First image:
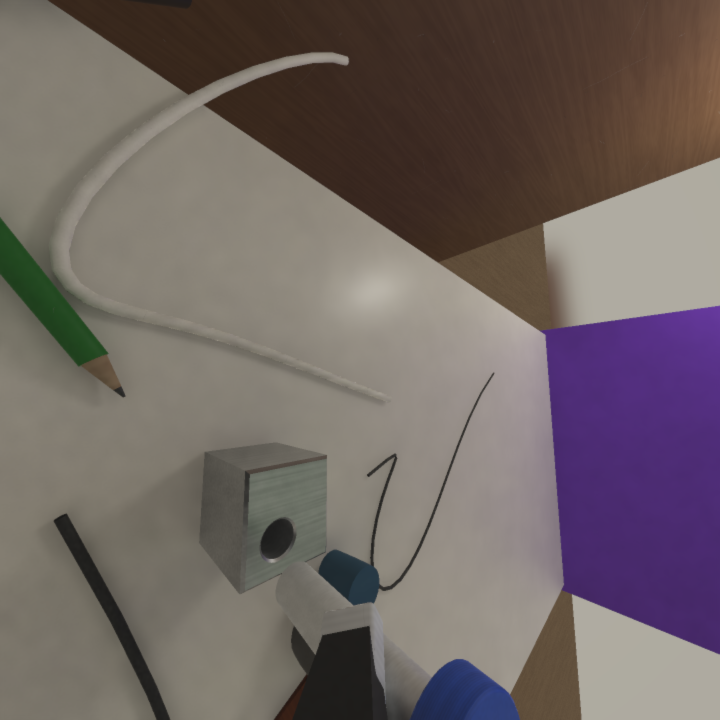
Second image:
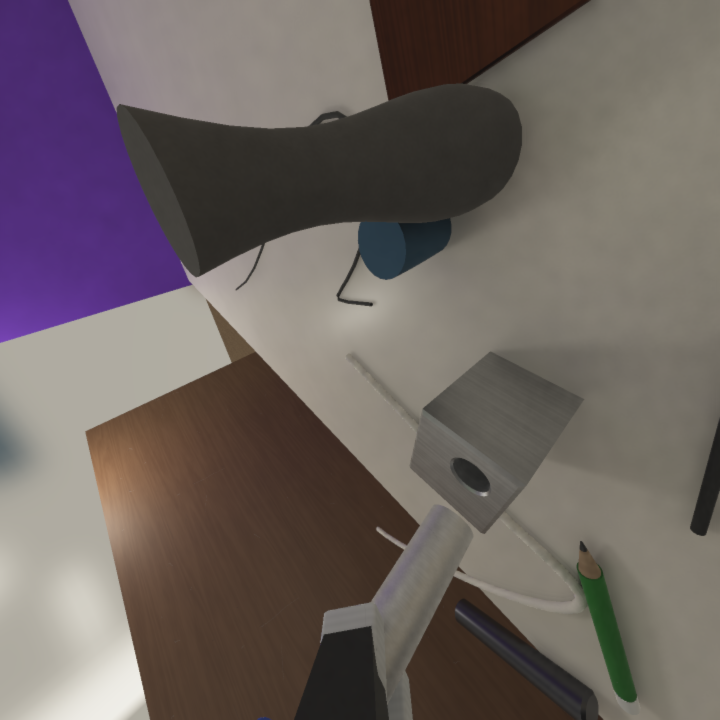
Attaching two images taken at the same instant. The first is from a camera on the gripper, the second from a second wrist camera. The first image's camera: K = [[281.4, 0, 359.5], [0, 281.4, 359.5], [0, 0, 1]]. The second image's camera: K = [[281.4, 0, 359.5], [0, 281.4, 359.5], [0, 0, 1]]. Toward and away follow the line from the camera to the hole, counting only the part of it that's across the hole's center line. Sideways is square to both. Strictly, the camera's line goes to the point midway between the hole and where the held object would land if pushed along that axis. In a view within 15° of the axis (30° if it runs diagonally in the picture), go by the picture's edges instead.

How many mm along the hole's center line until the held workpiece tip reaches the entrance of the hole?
19.8 mm

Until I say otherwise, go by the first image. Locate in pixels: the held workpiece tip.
(294, 584)

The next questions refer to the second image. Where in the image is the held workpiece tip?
(451, 521)

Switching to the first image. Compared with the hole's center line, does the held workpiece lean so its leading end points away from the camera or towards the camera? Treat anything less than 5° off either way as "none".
away

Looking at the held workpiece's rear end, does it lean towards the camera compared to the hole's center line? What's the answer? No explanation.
yes

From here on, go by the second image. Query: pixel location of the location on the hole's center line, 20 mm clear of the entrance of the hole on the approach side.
(435, 516)

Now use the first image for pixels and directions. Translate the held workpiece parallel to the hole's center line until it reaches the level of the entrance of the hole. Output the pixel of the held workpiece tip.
(267, 559)

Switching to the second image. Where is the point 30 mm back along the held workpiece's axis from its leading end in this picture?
(392, 623)

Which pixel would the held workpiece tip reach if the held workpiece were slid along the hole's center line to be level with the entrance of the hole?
(485, 478)

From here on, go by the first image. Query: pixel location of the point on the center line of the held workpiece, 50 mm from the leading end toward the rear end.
(402, 704)

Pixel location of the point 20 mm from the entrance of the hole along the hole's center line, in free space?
(307, 560)

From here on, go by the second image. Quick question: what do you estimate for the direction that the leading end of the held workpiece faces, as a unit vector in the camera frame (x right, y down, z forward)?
[0.66, -0.54, 0.53]

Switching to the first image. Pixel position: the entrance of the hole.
(278, 539)

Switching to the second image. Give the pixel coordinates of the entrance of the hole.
(469, 476)

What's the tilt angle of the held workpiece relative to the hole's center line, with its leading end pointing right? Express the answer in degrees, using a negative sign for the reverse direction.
-7

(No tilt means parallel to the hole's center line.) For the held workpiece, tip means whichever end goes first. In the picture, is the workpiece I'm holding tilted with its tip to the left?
Yes
